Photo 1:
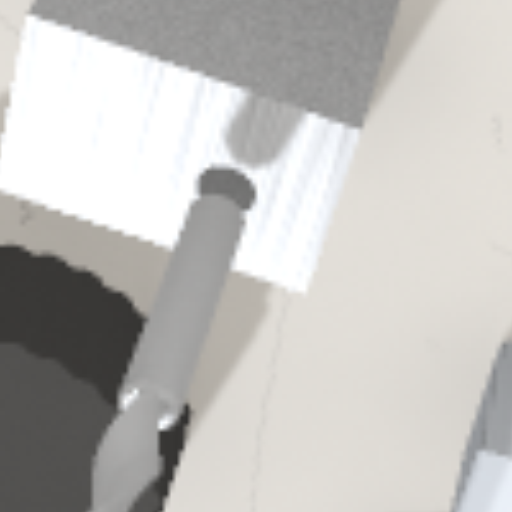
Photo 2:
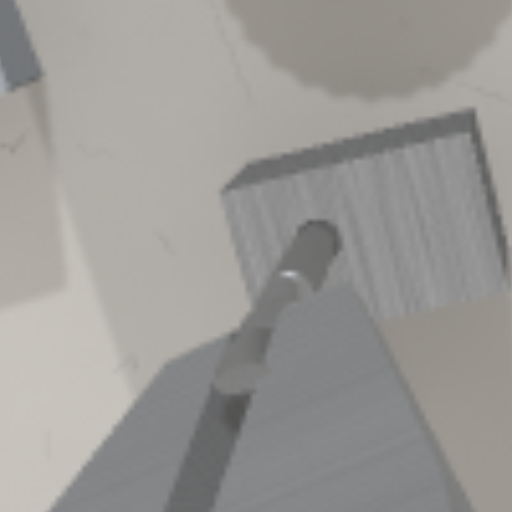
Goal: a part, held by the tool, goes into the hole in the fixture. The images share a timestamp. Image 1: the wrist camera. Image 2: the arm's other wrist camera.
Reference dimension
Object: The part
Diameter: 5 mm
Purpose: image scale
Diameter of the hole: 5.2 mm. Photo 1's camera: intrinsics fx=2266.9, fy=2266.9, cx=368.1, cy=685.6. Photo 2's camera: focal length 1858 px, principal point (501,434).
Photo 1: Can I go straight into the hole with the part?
Yes. It's lined up and straight, so slide it straight in.
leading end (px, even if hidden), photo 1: (217,214)
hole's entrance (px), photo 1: (226,190)
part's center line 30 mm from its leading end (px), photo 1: (132,450)
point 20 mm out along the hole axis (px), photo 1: (173,338)
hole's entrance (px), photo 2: (318,242)
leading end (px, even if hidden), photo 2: (314,247)
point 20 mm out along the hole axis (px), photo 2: (297,279)
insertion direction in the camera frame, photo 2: [0.01, -0.29, 0.96]
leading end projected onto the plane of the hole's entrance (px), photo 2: (317,241)
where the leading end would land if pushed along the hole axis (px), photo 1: (226,191)
